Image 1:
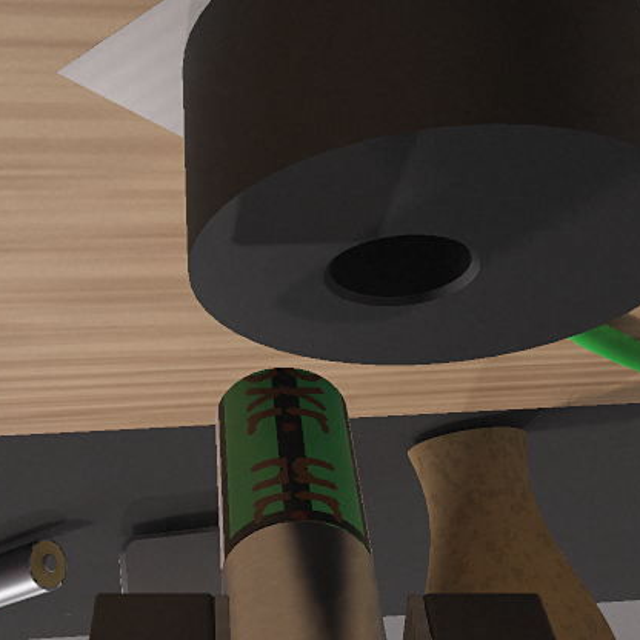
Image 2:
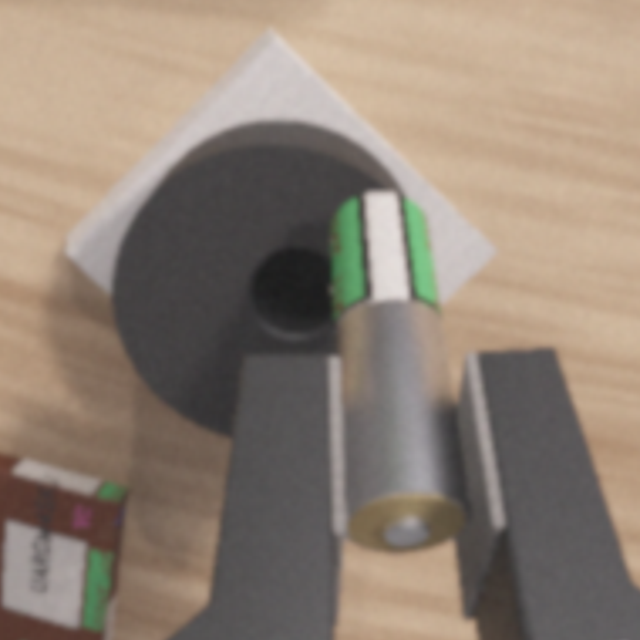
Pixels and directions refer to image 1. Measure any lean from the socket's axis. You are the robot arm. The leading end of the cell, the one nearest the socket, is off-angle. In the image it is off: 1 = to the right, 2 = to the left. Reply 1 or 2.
2
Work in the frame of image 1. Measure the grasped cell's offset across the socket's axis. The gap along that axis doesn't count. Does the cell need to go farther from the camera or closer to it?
Closer to the camera, by 11.9 mm.
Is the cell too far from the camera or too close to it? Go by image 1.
Too far from the camera, by 11.9 mm.
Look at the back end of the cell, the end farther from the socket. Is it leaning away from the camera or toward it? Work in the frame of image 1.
Toward it
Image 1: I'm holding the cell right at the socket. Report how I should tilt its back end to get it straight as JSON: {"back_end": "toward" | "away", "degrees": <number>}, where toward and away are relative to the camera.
{"back_end": "away", "degrees": 27}
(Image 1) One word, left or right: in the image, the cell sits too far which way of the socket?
left
